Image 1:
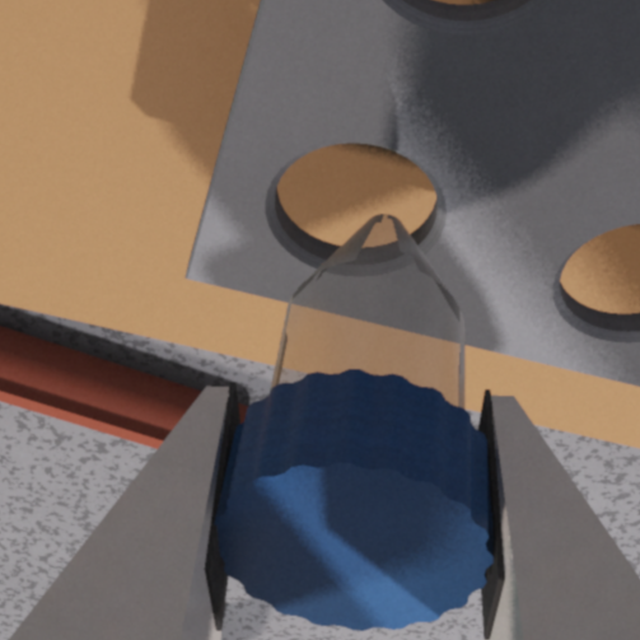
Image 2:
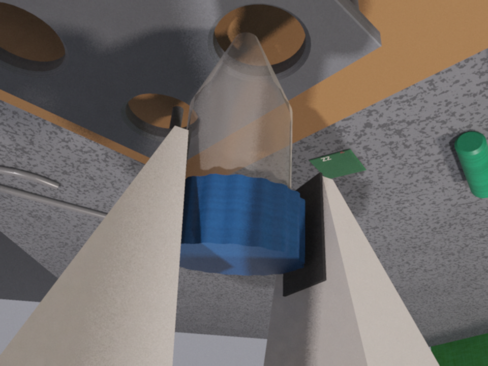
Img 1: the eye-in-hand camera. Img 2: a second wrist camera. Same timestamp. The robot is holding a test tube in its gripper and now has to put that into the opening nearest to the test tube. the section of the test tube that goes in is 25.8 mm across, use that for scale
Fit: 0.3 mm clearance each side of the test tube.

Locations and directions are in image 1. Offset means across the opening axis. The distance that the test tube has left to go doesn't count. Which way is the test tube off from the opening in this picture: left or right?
right
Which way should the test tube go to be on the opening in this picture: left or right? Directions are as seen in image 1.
left
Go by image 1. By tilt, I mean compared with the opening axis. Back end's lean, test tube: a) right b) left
b
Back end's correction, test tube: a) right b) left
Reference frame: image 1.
a
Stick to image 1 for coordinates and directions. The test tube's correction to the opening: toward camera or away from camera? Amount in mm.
Toward camera, 2 mm.
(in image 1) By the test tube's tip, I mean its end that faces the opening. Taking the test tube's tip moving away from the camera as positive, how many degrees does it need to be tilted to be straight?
-5°
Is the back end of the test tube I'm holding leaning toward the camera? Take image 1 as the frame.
Yes.
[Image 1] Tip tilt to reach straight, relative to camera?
5° toward the camera.
